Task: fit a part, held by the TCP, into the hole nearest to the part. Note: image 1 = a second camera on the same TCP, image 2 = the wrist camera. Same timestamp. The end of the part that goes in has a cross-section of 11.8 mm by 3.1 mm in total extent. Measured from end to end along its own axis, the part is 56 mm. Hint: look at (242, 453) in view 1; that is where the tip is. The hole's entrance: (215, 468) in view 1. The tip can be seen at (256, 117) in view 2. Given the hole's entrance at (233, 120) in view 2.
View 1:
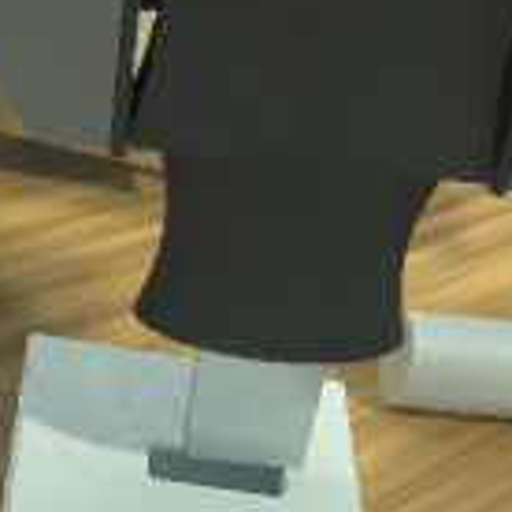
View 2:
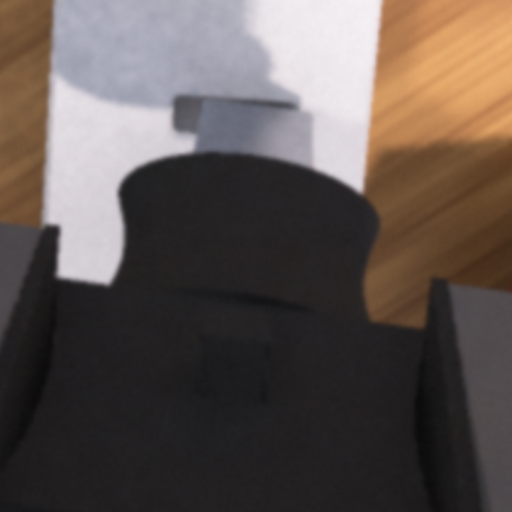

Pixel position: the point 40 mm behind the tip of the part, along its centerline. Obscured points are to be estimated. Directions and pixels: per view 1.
(316, 78)

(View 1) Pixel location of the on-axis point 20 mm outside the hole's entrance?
(264, 304)

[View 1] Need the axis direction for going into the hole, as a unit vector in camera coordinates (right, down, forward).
[-0.16, 0.76, 0.63]

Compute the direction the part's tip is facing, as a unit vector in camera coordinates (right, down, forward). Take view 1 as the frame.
[-0.08, 0.77, 0.63]

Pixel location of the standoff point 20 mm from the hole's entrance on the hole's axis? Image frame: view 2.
(236, 238)

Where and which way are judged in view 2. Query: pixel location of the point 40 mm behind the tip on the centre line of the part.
(228, 407)

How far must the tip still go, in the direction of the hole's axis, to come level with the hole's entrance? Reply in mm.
1.4 mm

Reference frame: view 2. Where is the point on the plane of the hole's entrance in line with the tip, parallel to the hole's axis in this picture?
(256, 110)

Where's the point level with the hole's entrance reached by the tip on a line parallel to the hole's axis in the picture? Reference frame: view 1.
(239, 463)

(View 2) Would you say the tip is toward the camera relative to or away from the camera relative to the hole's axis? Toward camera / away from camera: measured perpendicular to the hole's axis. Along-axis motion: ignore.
toward

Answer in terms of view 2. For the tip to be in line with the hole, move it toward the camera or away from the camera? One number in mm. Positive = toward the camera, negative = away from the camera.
-1.0

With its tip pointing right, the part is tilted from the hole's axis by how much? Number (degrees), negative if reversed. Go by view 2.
5

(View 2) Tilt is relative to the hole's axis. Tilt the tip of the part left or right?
Left

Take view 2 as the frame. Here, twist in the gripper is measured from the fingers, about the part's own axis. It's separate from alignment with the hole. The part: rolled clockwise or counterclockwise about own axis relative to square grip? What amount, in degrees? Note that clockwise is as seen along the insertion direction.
0°

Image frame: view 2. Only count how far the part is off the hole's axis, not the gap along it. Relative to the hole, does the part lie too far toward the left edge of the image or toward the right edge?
It lies too far toward the right edge.

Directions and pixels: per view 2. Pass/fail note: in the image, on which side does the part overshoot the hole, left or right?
Right

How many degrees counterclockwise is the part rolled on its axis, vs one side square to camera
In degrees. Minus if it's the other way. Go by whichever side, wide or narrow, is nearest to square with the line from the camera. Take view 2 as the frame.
0

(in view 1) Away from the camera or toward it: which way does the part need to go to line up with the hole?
toward

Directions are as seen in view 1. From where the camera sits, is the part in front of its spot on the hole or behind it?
behind
